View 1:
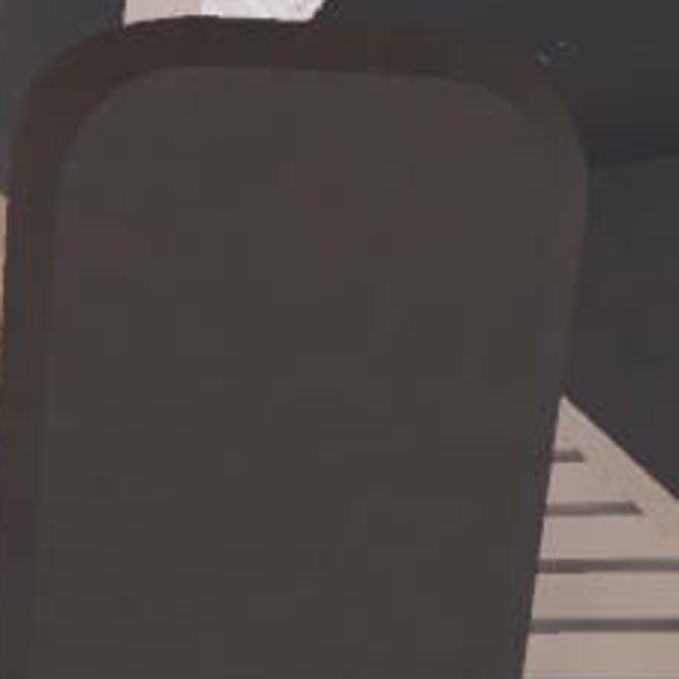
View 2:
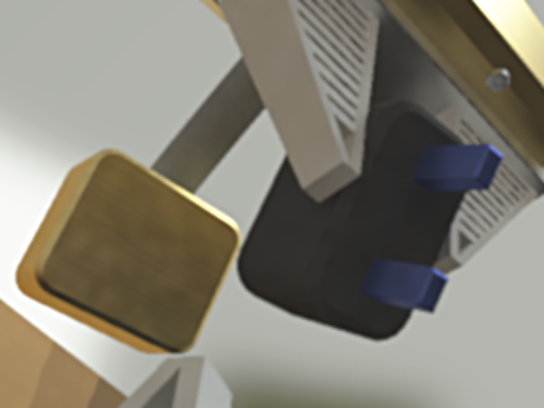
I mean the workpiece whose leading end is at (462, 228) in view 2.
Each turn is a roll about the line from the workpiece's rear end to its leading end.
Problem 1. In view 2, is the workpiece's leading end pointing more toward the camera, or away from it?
toward

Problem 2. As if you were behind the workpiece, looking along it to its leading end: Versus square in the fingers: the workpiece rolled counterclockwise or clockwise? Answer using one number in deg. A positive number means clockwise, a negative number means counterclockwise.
5

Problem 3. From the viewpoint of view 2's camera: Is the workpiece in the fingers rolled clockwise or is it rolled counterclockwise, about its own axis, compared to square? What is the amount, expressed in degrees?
counterclockwise, 5°

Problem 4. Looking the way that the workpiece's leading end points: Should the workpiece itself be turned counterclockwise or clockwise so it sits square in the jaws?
counterclockwise
